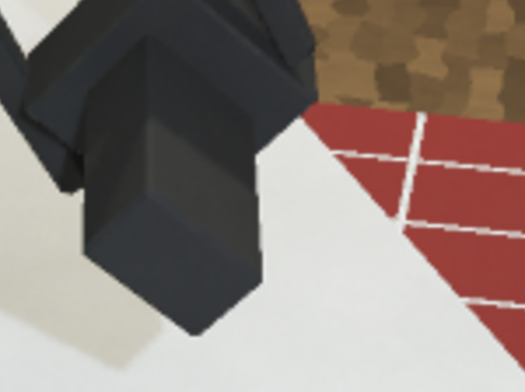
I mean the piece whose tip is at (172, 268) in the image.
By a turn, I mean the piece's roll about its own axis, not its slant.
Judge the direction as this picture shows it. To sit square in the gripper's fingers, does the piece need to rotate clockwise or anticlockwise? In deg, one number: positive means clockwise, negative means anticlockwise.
14
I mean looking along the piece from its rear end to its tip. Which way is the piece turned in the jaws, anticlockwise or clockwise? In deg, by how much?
clockwise, 14°
